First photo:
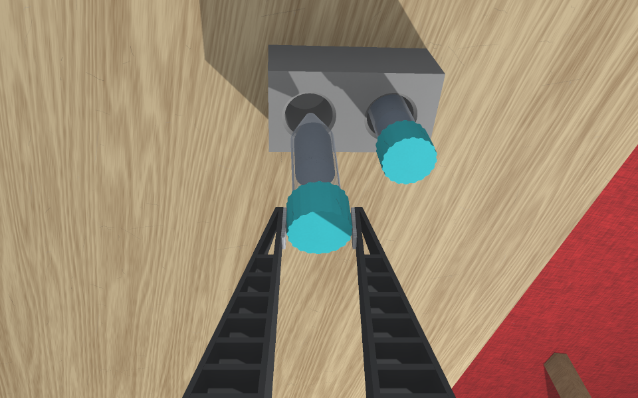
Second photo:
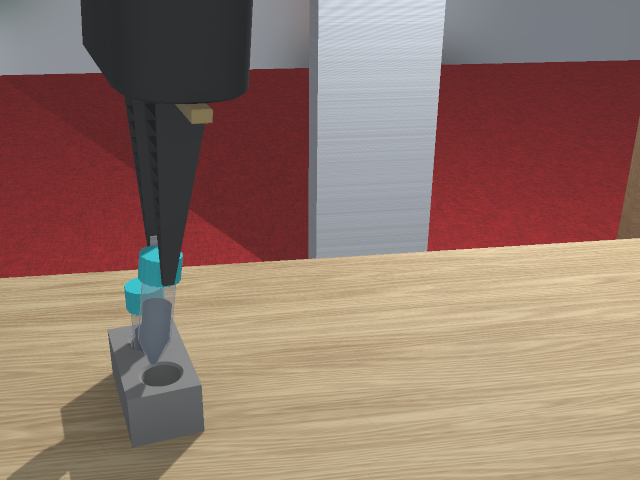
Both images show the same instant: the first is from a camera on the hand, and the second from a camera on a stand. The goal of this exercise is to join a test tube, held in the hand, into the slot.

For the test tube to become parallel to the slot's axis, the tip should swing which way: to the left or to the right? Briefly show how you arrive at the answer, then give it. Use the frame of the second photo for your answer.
Tip at [153, 363]
50 mm back along its center line: [159, 283]
If it were straight, that would be at [145, 284]
The difference has a component of 13.5 px to the right
At about 1.92 px/mm, that's 13.5 / 1.92 = 7.0 mm
Its rear end leans asin(7.0 / 50) = 8° that way, so its tip points to the left
Answer: right
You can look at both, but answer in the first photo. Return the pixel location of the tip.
[310, 117]
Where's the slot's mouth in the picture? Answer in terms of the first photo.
[309, 117]
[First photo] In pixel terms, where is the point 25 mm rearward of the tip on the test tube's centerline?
[313, 153]
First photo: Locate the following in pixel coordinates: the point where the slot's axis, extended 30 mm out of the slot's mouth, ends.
[313, 151]
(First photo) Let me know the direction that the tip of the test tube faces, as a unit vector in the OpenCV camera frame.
[-0.06, -0.71, 0.70]
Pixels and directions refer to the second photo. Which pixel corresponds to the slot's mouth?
[161, 373]
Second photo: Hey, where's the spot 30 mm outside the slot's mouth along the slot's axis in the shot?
[157, 327]
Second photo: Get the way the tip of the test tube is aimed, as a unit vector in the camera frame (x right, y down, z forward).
[-0.14, 0.92, 0.37]
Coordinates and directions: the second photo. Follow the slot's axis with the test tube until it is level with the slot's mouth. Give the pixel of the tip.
[154, 375]
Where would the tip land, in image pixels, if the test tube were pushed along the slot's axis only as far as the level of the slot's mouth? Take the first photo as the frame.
[309, 109]
